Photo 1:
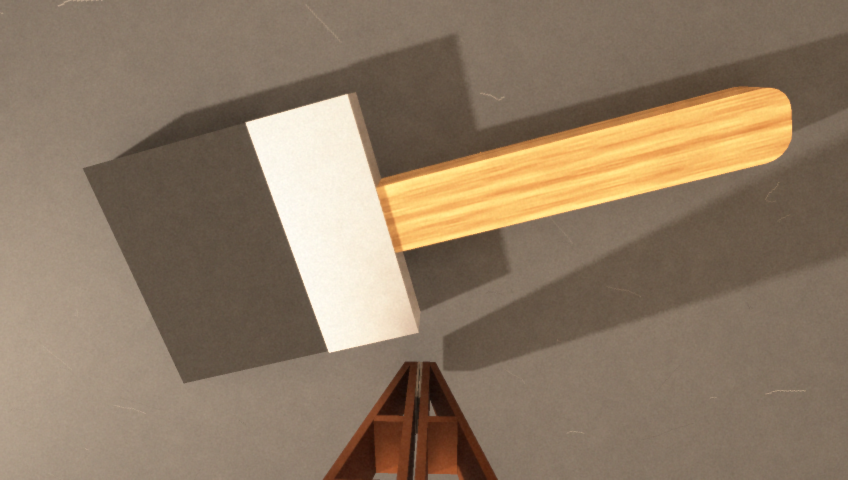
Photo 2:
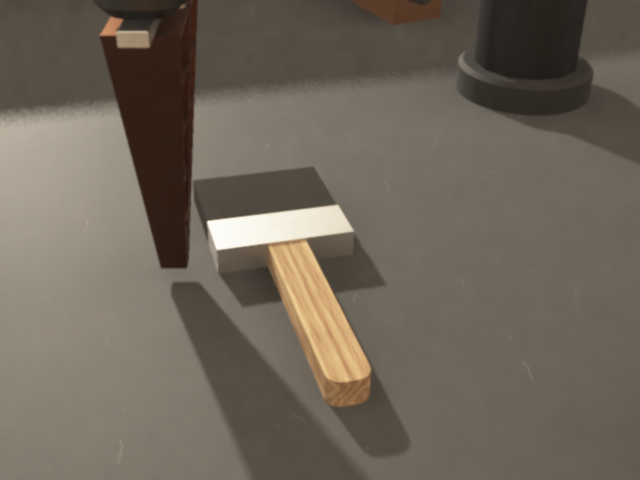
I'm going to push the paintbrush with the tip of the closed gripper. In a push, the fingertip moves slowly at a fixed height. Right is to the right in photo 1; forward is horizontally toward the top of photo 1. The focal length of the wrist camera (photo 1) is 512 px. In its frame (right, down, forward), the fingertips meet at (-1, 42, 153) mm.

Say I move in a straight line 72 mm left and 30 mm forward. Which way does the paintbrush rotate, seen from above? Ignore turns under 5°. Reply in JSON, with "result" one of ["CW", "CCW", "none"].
{"result": "CW"}
